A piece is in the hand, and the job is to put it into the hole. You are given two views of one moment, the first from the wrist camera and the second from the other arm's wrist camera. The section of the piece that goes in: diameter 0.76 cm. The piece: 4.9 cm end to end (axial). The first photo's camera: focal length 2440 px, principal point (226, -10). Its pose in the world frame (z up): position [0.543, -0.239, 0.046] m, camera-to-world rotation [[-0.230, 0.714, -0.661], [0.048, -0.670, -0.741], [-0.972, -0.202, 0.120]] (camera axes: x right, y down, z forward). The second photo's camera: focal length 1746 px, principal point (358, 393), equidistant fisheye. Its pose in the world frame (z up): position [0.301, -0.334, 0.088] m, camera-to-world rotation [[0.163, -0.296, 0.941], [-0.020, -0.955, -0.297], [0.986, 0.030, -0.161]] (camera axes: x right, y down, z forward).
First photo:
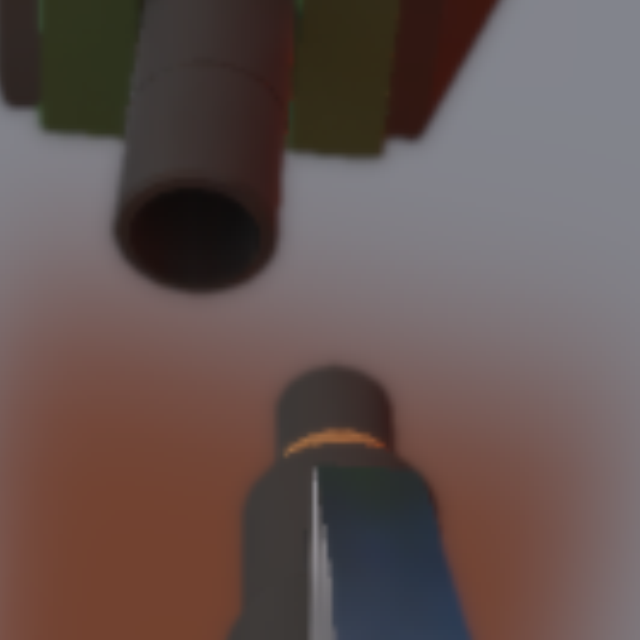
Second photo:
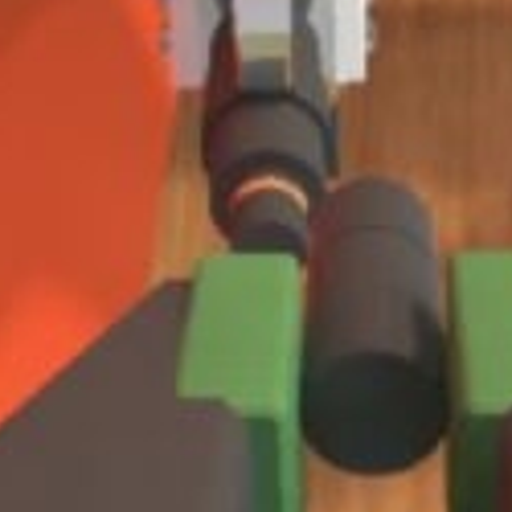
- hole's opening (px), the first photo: (195, 237)
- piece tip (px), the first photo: (333, 409)
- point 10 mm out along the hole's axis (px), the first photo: (182, 347)
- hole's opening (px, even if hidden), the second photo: (371, 232)
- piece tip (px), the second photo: (269, 254)
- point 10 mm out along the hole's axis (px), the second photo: (371, 190)
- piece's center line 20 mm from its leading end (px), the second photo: (266, 157)
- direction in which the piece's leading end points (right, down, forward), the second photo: [0.06, 0.58, -0.81]
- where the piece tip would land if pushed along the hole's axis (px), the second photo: (264, 293)
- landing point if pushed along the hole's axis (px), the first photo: (337, 314)
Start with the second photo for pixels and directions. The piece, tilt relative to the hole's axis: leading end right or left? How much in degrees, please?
4 deg right
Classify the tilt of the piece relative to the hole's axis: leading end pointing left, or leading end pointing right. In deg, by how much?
4 deg right
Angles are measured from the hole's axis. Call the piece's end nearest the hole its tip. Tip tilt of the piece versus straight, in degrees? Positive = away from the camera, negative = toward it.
+7°
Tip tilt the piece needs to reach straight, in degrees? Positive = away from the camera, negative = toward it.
-7°
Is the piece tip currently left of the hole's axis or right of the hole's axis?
left
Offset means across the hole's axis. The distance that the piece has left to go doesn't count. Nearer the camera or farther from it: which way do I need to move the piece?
Nearer the camera.
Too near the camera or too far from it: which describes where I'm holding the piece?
Too far from it.
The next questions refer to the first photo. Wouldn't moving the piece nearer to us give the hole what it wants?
Yes
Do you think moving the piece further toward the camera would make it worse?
No
